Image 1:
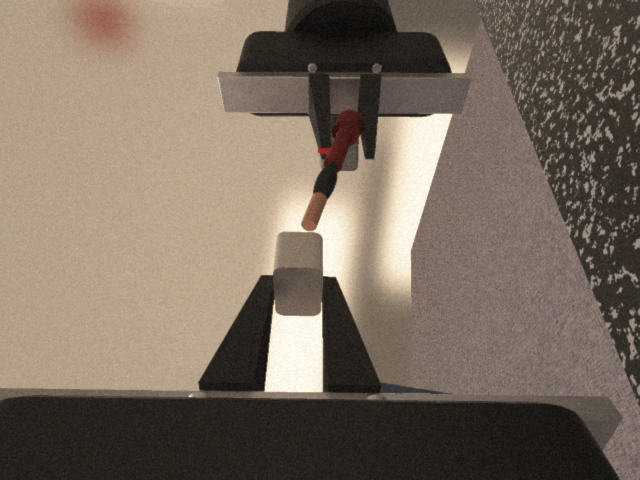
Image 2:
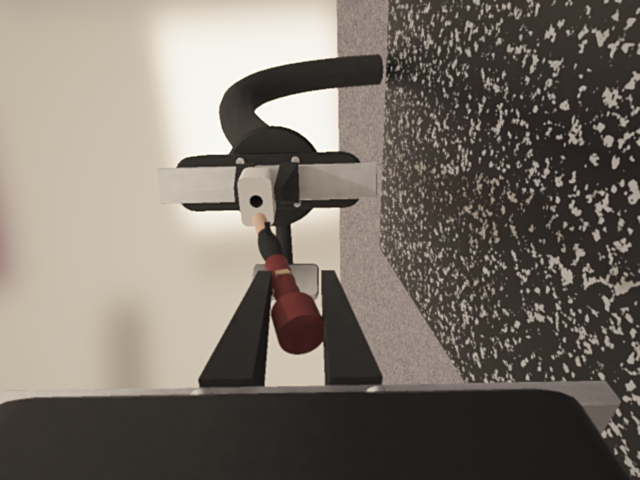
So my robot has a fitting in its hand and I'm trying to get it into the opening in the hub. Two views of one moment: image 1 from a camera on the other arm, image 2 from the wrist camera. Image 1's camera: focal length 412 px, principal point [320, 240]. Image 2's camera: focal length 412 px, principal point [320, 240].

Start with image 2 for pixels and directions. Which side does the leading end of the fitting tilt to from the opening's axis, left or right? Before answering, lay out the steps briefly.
Leading end at [259, 218]
50 mm back along its center line: [281, 278]
If it were straight, that would be at [243, 278]
The difference has a component of 36.3 px right
At about 3.03 px/mm, that's 36.3 / 3.03 = 12.0 mm
Its rear end leans asin(12.0 / 50) = 14° that way, so its leading end points left
So: left
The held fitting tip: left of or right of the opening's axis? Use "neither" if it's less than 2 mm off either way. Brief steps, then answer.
Leading end at [259, 218], opening at [256, 201]
Gap along the axis ≈ 14.5 mm
Pushed straight in, it lands at [262, 206]
Its miss has a component of 7.3 px right
Scale that way ≈ 2.17 px/mm
Offset = 7.3 / 2.17 = 3.4 mm
So: right
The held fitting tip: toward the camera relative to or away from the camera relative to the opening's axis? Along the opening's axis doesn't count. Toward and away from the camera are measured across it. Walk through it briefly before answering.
Image 2: leading end at [259, 218], opening at [256, 201]
Image 1: leading end at [308, 225], opening at [300, 258]
Let g be the gap along the axis, d the offset away from image 2's camera, and s the offset to the right in image 2
s ≈ 3.4 mm
In image 2 it looks 6.9 mm out along the axis: 0.37 g + 0.93 d - 0.02 s = 6.9
In image 1 it looks 12.3 mm out along the axis: 0.72 g + 0.65 d + 0.25 s = 12.3
Solving: g = 14.3 mm, d = 1.8 mm
So: away
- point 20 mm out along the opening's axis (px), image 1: [301, 221]
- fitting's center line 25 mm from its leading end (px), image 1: [324, 186]
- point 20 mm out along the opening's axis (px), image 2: [251, 218]
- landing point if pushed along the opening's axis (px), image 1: [307, 253]
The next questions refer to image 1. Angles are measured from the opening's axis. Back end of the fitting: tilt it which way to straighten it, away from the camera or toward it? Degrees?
Away from the camera, 2°
